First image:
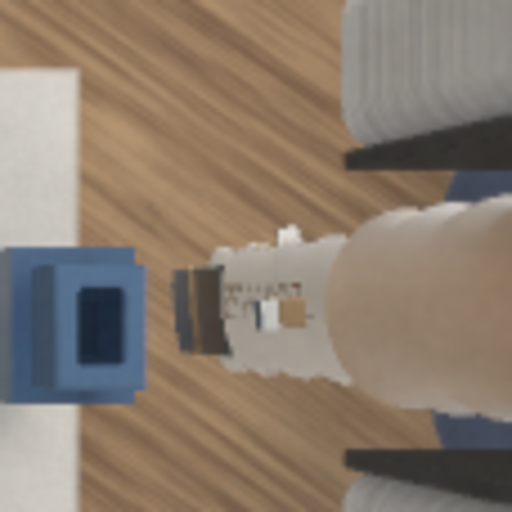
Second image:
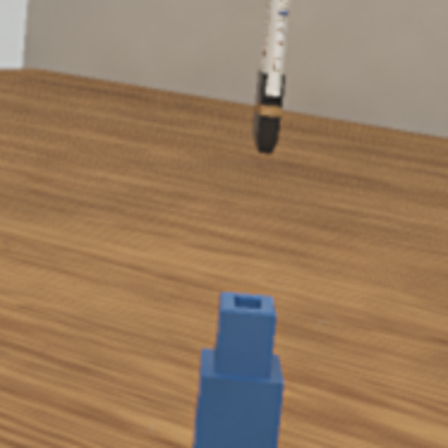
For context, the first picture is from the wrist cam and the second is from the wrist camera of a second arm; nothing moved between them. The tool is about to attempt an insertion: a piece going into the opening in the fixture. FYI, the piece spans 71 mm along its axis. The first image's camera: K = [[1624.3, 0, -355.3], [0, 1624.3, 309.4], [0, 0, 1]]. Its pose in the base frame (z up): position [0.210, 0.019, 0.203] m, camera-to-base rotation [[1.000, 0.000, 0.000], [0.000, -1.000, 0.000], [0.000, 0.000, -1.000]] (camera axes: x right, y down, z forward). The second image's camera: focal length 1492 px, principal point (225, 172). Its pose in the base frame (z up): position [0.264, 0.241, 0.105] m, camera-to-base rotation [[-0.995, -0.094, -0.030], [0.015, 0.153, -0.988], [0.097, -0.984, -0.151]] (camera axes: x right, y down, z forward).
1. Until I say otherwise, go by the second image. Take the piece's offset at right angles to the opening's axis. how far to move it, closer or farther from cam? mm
farther, 1.6 mm
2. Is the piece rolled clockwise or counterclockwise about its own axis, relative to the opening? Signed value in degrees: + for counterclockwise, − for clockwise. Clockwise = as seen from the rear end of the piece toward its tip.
6
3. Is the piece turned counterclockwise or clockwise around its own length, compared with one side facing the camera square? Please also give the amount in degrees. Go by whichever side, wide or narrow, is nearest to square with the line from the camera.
9° counterclockwise
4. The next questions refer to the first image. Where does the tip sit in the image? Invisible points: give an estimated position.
(186, 309)
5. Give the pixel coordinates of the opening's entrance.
(101, 327)
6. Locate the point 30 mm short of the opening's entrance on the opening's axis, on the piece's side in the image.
(214, 331)
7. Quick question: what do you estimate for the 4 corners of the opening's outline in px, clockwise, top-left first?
(79, 287), (123, 287), (123, 366), (79, 366)
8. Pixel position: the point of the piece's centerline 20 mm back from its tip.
(287, 309)
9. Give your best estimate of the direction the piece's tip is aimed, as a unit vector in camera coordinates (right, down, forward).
[0.00, 0.00, 1.00]
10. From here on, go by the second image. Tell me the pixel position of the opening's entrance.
(247, 302)
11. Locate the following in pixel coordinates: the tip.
(263, 151)
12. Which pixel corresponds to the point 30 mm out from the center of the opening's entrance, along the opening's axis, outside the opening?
(267, 108)
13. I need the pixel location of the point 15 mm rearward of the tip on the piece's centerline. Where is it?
(273, 52)
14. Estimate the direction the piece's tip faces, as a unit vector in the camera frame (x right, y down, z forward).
[-0.10, 0.98, 0.15]
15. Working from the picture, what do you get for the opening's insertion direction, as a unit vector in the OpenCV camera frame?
[-0.10, 0.98, 0.15]
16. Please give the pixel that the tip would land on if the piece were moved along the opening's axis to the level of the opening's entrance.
(247, 304)
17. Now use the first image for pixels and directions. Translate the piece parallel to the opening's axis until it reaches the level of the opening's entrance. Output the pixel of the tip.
(102, 309)
